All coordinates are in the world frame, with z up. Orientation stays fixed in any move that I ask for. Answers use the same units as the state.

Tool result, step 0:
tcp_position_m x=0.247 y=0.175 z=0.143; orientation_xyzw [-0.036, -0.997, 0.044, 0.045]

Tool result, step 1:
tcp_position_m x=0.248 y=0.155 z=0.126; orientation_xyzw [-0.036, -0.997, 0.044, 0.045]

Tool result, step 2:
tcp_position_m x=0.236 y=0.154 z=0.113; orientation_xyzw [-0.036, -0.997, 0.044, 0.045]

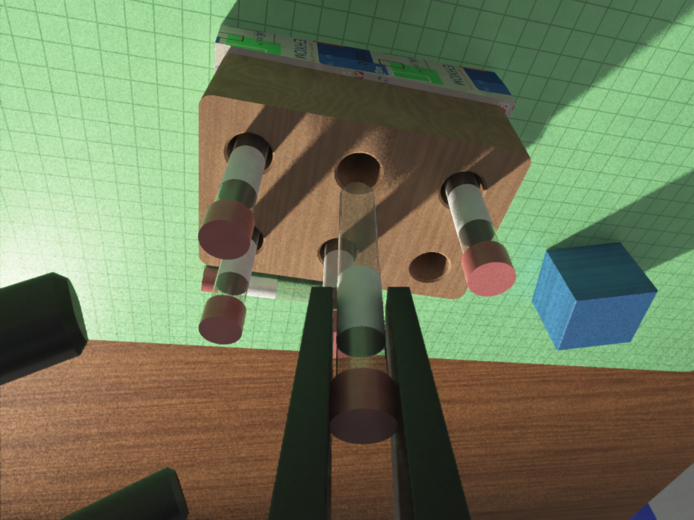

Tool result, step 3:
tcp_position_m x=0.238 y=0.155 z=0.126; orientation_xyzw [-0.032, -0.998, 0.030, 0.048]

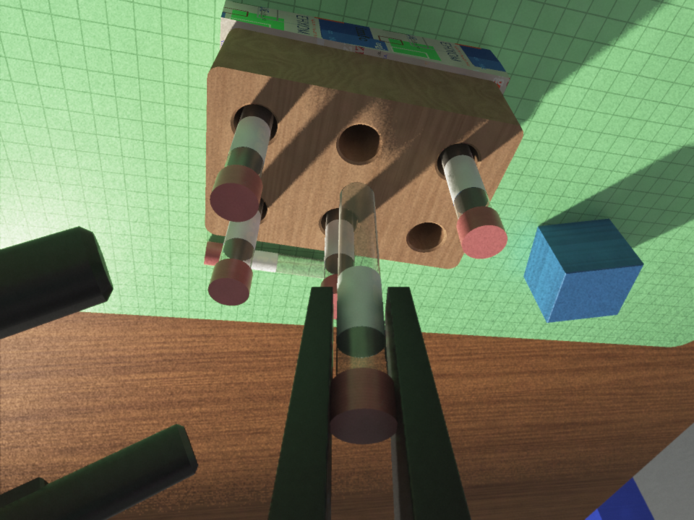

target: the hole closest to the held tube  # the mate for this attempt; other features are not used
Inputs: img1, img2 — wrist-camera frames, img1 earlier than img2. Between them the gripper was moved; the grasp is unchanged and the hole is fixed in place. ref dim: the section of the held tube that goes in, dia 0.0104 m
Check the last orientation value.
[-0.032, -0.998, 0.030, 0.048]

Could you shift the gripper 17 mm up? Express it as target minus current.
x=0.000 y=0.000 z=0.017
